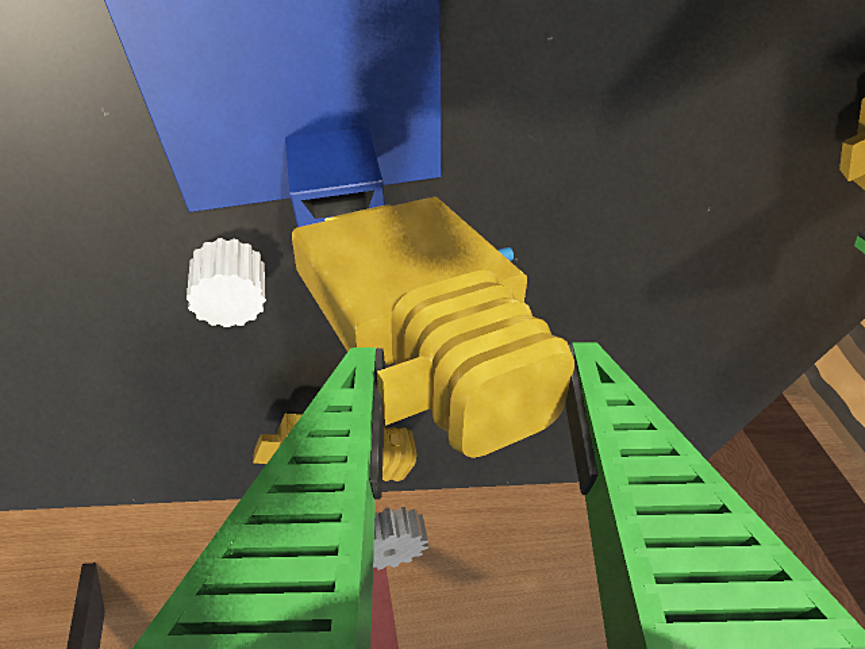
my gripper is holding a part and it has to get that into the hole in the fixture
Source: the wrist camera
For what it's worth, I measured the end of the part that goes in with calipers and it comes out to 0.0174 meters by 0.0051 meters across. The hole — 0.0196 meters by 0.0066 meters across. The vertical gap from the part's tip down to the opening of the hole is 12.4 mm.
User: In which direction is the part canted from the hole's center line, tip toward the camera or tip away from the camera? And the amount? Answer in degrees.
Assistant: 6.8° away

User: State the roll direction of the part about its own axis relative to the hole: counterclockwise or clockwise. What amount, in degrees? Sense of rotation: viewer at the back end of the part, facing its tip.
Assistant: 5.3° clockwise

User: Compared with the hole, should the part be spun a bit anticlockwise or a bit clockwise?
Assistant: anticlockwise

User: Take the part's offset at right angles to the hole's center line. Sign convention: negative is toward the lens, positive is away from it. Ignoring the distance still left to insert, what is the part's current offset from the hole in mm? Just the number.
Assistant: -3.8

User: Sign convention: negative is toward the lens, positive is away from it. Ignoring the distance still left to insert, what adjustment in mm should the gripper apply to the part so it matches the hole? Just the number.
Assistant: 3.8
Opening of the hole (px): [339, 205]
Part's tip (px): [357, 219]
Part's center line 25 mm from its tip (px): [400, 269]
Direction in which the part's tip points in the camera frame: [-0.47, -0.56, 0.68]
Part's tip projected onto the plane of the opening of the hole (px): [351, 191]
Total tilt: 17.7°
